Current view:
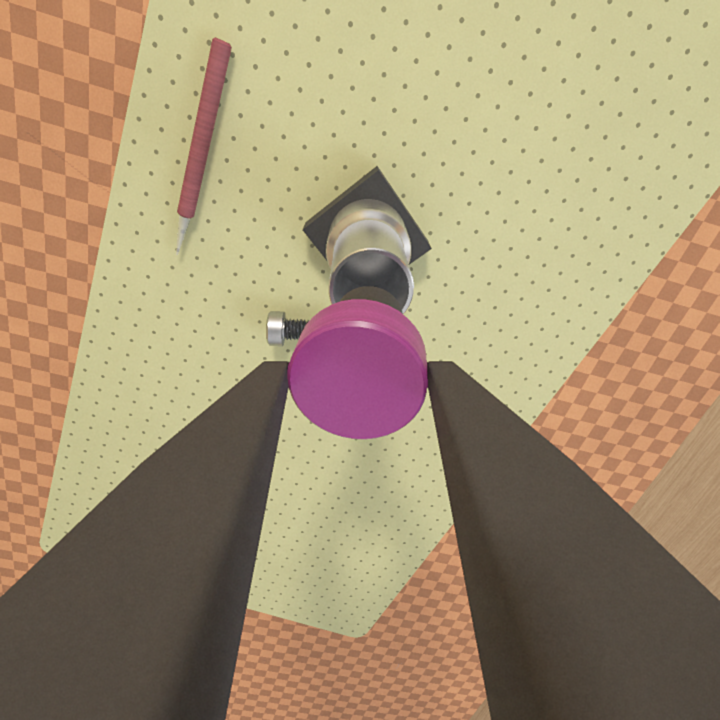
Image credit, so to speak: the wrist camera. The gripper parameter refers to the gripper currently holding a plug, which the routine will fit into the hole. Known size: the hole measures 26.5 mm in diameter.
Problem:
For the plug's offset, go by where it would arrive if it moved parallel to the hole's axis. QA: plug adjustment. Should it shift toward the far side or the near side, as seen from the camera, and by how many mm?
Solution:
Near side, 5 mm
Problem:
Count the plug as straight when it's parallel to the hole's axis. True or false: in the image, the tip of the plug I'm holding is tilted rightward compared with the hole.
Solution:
True
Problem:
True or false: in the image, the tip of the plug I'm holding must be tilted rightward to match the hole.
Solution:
False
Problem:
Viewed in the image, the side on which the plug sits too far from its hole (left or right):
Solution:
Left
